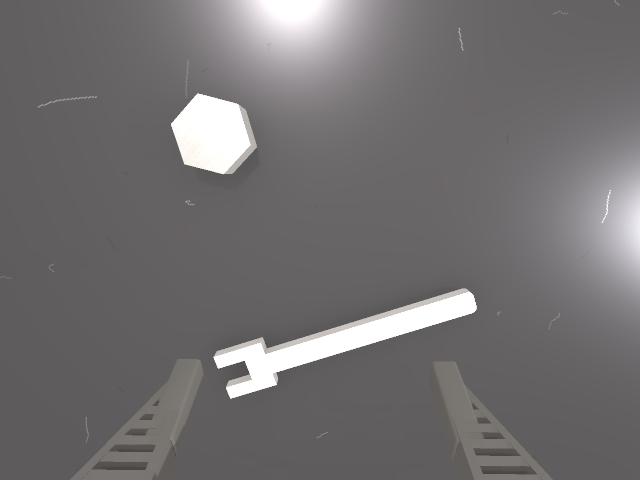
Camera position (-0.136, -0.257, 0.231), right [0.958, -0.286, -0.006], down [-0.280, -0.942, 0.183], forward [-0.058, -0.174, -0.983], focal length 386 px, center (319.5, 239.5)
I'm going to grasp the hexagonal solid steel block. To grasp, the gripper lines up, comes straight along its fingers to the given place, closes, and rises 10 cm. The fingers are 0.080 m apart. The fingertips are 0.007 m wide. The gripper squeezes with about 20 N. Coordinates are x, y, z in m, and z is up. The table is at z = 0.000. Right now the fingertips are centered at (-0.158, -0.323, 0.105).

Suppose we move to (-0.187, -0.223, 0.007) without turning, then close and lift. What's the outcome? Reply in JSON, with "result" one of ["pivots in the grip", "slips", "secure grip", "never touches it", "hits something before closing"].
{"result": "secure grip"}

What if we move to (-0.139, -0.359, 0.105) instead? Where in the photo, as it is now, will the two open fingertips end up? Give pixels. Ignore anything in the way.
(285, 439) and (504, 442)

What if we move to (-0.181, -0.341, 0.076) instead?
(187, 383) and (370, 385)

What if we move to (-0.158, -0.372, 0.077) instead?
(258, 431) and (438, 433)
